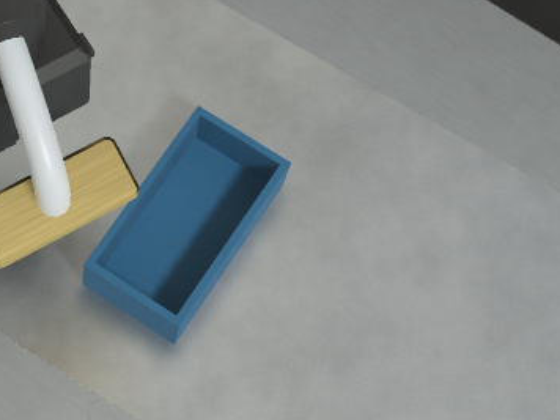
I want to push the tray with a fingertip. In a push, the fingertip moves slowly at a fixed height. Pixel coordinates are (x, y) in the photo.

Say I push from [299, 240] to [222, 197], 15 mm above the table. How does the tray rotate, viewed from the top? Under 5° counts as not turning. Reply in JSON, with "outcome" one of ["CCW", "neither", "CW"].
{"outcome": "CCW"}
